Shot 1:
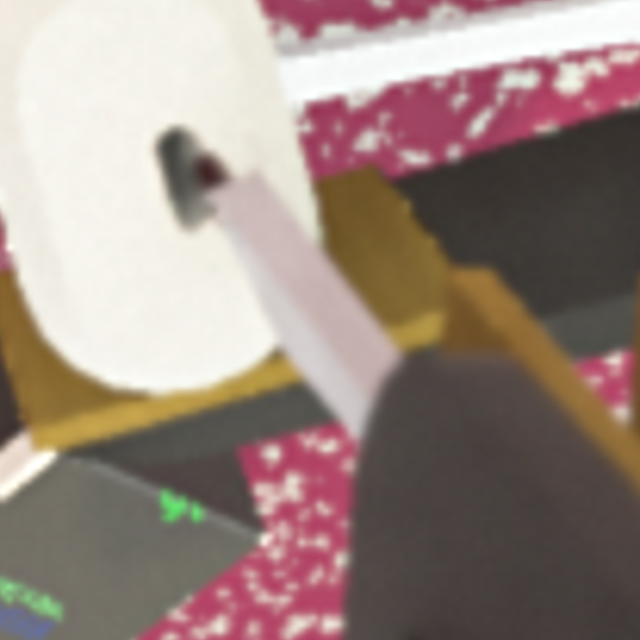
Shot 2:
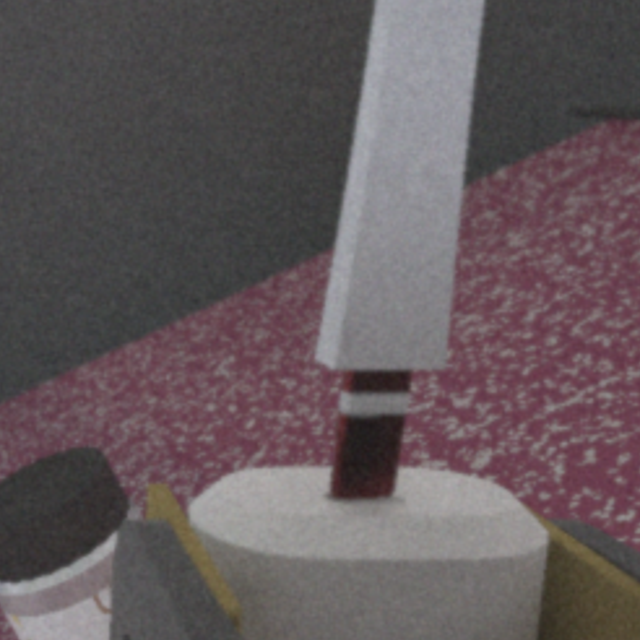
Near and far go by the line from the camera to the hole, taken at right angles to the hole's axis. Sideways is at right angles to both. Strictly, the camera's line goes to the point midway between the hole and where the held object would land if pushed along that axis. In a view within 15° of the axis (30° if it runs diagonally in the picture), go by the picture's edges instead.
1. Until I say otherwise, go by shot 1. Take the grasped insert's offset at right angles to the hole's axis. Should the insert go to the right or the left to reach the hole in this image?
The left

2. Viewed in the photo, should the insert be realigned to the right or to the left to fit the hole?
Left

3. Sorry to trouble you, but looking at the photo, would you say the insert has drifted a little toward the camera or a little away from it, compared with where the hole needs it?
away

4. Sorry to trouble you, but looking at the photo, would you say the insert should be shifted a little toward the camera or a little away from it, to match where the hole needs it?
toward

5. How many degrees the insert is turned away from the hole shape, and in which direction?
9.1° counterclockwise

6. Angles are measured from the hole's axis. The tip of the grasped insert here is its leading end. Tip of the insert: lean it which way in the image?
Right
